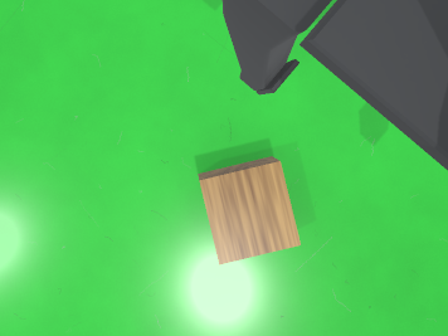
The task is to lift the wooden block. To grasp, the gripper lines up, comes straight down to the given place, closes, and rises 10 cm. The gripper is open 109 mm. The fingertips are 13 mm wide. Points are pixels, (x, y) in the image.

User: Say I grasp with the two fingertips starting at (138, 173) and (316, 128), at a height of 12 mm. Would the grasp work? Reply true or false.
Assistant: false
